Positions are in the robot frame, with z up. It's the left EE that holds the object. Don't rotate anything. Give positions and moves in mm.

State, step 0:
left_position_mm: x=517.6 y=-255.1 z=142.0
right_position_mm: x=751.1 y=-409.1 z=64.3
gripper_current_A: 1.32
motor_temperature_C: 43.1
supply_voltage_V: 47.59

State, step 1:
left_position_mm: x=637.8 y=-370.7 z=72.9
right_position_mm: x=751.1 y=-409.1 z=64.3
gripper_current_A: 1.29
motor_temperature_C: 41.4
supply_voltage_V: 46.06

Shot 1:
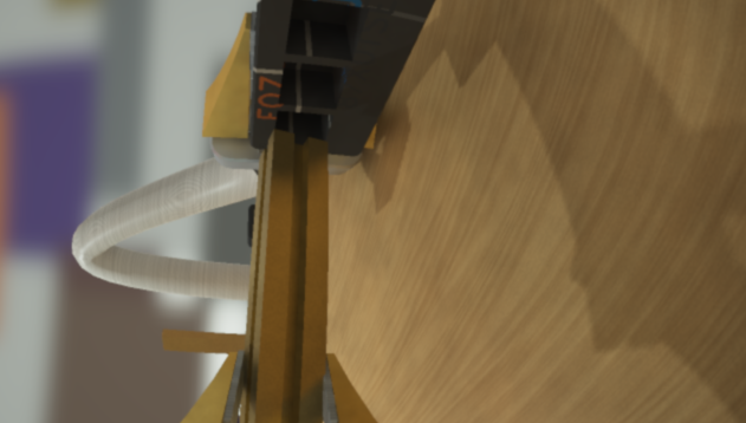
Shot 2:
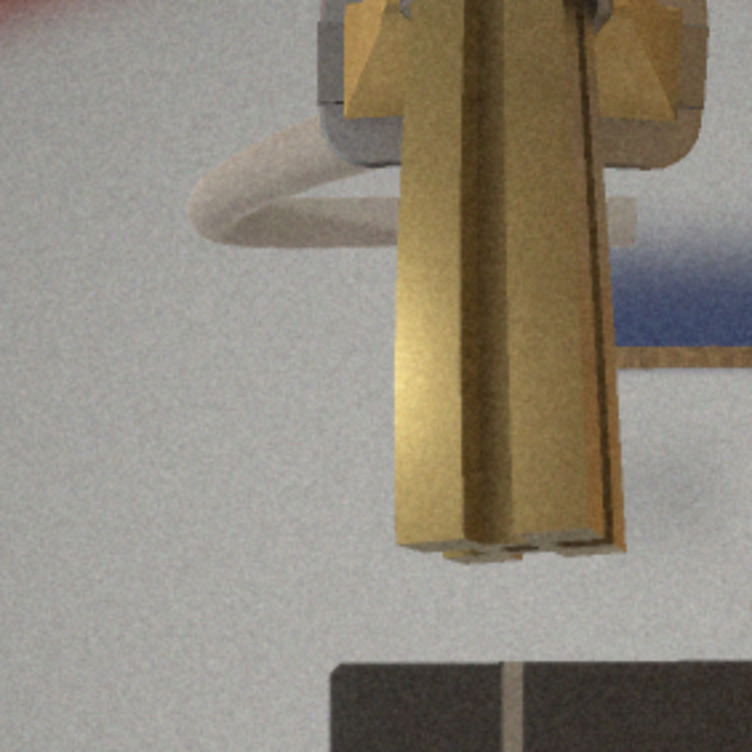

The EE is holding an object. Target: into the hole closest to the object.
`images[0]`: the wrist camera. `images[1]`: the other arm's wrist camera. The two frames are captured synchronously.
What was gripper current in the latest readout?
1.29 A

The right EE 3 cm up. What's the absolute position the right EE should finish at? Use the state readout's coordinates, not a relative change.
x=751.1 y=-409.1 z=94.3
